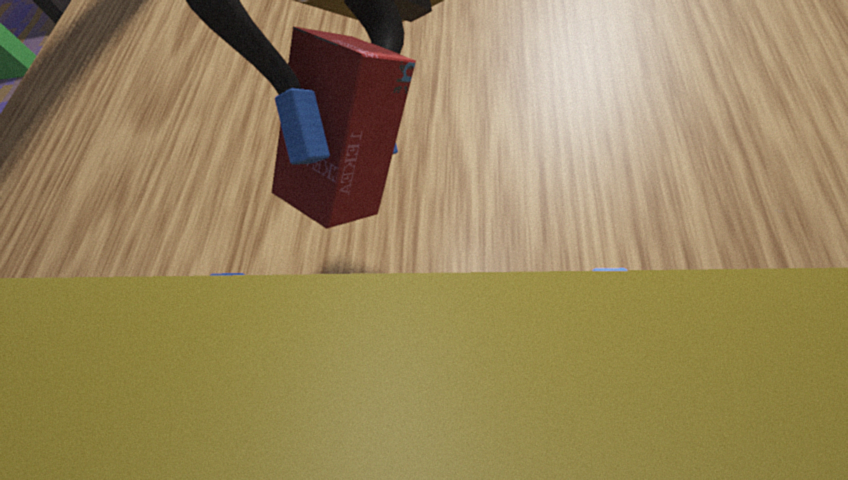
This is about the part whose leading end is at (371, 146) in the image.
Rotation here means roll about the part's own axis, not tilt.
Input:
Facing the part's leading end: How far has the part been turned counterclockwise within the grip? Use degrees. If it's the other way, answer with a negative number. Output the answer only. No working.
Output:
+3.3
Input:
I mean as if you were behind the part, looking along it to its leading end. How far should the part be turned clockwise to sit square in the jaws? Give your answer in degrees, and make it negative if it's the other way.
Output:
-3.3
